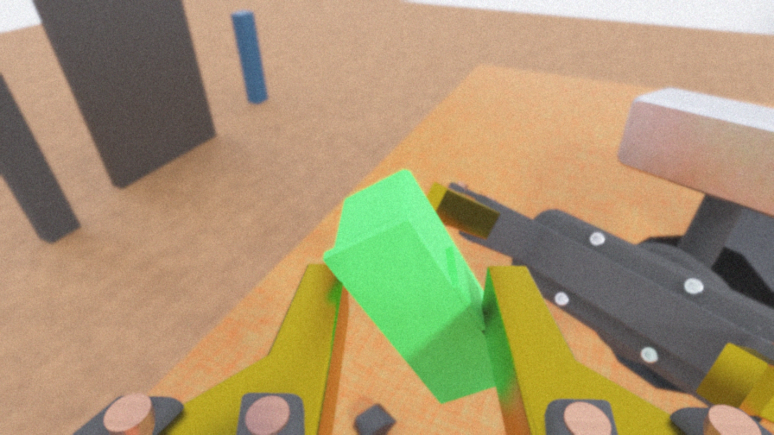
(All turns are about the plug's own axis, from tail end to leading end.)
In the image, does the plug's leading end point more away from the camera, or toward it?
Away

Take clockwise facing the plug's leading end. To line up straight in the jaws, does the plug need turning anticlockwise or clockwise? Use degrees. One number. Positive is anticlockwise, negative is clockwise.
30

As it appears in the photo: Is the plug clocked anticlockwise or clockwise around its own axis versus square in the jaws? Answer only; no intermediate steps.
Anticlockwise
